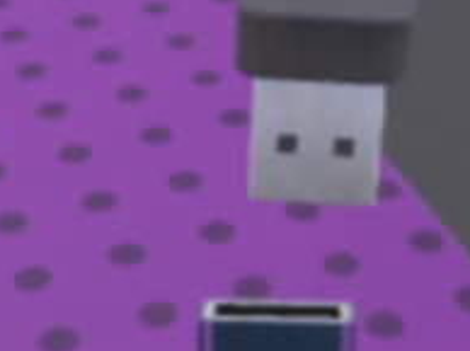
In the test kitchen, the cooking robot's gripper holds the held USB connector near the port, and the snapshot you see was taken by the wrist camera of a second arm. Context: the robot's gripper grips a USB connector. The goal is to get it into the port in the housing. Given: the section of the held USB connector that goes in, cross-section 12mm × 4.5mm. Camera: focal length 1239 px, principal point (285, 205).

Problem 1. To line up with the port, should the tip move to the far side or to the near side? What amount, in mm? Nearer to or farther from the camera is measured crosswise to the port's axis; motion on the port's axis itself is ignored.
0.0 mm

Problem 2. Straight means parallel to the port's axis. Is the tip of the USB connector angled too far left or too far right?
Too far left

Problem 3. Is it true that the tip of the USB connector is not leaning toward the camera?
Yes
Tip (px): (311, 196)
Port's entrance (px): (277, 311)
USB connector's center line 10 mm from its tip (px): (318, 94)
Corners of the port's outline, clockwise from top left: (215, 303), (340, 305), (341, 319), (212, 316)
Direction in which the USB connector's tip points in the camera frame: [-0.06, 0.95, 0.31]
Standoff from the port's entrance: 11.4 mm
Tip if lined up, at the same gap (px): (279, 196)
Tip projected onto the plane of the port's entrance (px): (308, 312)
